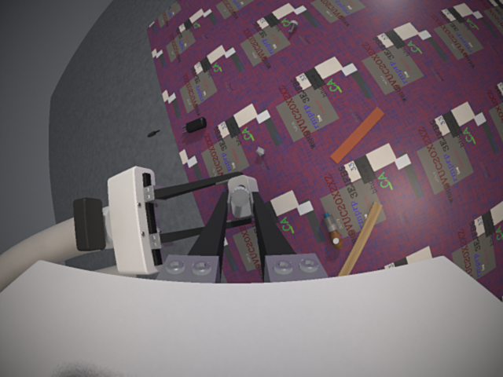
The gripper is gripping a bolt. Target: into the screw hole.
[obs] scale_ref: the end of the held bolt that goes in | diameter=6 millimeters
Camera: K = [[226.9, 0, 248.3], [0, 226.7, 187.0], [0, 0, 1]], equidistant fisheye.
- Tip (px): [240, 189]
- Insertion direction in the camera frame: [0.43, 0.07, 0.90]
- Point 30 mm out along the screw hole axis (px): [222, 186]
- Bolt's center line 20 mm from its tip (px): [240, 195]
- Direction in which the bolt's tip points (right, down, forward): [-0.04, -0.25, 0.97]
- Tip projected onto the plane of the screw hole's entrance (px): [242, 189]
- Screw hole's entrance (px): [241, 189]
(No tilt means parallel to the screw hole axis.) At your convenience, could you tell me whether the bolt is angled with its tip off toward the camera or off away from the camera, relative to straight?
Away
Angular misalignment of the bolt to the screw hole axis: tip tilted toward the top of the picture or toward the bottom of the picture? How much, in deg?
Up, 15.0°
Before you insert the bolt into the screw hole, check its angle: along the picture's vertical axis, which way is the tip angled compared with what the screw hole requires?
Up
